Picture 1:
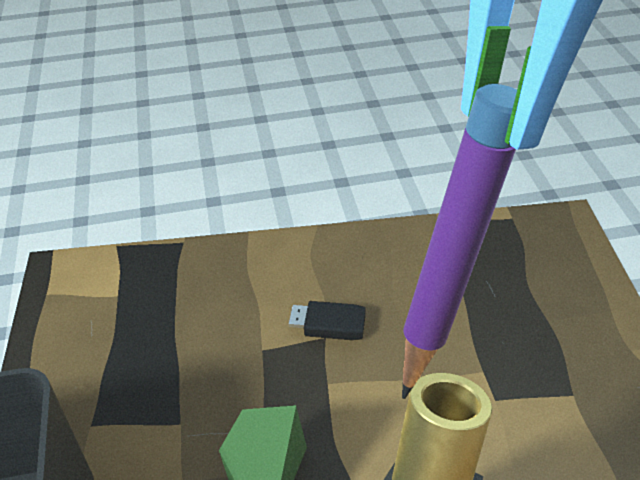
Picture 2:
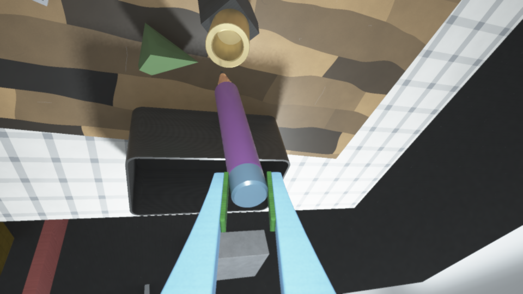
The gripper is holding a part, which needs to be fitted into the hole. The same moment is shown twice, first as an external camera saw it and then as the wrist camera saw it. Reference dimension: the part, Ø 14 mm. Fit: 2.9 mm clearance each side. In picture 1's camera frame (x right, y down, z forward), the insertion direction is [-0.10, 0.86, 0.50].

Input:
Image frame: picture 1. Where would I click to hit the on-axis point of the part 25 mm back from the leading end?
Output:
(420, 348)

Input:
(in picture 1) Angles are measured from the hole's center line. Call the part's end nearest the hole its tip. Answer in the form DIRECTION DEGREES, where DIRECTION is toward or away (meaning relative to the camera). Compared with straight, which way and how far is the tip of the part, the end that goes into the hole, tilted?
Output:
away 8

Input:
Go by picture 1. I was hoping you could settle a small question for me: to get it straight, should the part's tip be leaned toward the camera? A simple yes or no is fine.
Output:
Yes

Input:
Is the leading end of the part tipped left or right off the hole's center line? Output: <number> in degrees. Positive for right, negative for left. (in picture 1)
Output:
-5

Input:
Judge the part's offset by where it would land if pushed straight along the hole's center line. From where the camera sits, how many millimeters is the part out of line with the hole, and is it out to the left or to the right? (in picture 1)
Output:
15.8 mm, to the left

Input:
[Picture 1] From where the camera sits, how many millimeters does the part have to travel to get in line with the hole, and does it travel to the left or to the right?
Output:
15.8 mm, to the right

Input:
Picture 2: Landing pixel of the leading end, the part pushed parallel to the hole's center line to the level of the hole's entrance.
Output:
(221, 70)

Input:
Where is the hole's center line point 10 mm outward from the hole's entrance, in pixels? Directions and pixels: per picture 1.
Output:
(456, 377)

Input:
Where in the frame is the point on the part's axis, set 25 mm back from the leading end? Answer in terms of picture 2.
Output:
(225, 87)

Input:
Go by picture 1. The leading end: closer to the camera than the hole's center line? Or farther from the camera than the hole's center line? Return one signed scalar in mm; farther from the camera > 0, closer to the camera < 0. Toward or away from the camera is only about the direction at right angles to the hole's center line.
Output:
-6.8

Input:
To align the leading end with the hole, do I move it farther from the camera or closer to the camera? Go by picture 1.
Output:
farther

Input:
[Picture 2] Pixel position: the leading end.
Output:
(221, 71)

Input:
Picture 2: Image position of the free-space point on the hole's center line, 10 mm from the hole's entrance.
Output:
(226, 51)

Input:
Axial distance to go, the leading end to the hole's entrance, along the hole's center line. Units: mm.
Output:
1.3 mm

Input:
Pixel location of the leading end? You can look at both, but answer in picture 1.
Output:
(403, 397)

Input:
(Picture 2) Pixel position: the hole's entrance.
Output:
(227, 46)

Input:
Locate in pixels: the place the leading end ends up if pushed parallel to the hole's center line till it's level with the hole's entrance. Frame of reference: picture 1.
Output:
(403, 400)

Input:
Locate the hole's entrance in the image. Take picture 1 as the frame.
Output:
(451, 399)

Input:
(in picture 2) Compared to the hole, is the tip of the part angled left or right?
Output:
Left.

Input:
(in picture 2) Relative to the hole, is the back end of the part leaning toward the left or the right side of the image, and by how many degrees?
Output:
Toward the right side, 9 degrees
